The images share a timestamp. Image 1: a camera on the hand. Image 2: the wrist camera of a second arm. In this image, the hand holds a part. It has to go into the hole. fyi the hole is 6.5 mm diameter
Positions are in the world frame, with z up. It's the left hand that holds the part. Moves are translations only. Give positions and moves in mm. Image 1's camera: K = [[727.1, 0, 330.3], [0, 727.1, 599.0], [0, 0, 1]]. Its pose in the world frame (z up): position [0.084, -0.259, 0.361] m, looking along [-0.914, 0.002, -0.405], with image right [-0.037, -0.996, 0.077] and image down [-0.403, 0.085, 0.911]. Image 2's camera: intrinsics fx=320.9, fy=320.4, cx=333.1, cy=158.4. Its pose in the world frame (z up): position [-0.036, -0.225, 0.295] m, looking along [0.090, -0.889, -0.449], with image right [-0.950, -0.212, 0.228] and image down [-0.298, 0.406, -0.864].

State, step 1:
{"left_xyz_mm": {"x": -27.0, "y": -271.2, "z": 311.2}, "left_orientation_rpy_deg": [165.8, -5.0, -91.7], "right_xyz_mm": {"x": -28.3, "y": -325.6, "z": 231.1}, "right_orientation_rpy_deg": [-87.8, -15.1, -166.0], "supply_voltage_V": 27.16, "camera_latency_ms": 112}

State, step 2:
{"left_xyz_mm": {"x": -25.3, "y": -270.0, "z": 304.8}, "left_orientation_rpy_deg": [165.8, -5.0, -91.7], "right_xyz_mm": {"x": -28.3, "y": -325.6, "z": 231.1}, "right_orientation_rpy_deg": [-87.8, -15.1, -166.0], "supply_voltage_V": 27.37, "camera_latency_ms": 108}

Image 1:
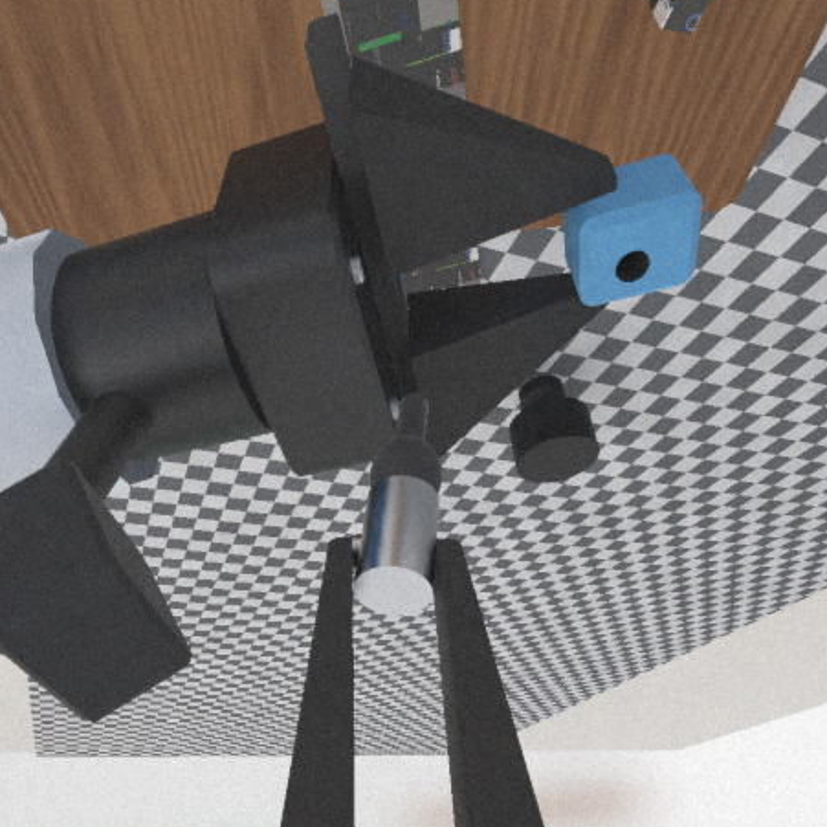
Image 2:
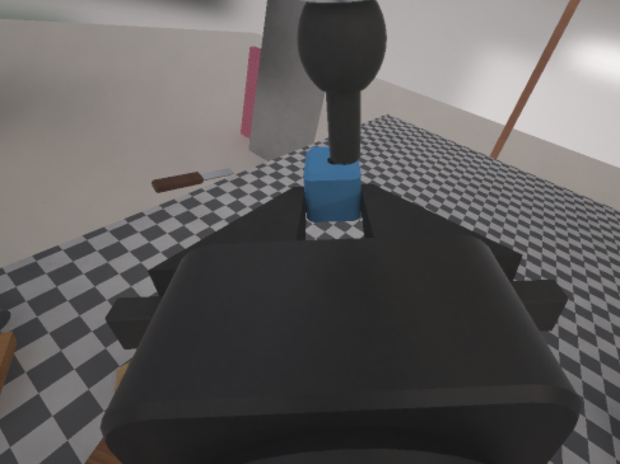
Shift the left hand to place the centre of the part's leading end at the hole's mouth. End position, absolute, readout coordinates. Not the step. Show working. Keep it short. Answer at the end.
Now at {"x": -25.3, "y": -270.0, "z": 304.8}
Move by {"x": 5.6, "y": -47.5, "z": -25.3}
x: -25.3 + 5.6 = -19.7
y: -270.0 - 47.5 = -317.5
z: 304.8 - 25.3 = 279.5
Answer: {"x": -19.7, "y": -317.5, "z": 279.5}
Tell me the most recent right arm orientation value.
[-87.8, -15.1, -166.0]
